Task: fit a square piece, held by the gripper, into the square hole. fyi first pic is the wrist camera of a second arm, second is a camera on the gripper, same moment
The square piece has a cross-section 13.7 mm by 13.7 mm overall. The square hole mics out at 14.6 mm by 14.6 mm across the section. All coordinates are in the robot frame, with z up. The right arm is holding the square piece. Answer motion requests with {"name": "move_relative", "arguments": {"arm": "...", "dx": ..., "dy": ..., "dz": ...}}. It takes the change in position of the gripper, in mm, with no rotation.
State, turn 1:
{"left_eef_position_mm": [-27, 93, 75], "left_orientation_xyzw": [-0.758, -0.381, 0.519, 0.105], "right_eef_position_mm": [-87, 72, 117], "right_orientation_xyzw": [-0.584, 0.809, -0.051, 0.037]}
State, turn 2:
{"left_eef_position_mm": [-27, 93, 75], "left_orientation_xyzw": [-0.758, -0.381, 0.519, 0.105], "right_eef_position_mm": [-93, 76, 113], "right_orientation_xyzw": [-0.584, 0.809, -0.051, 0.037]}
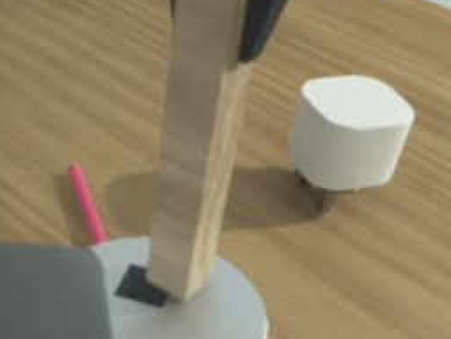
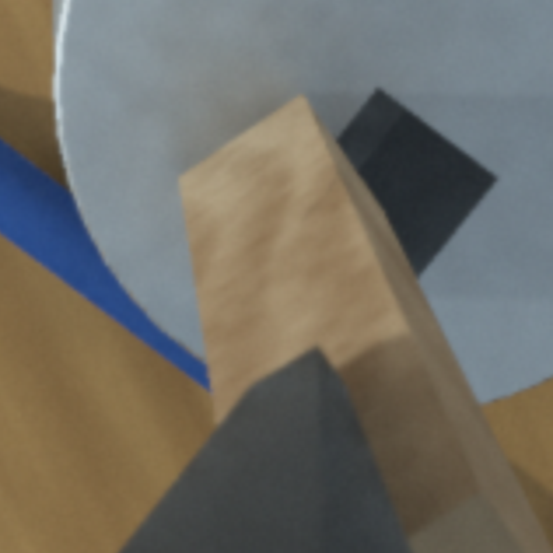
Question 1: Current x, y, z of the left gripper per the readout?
[-27, 93, 75]
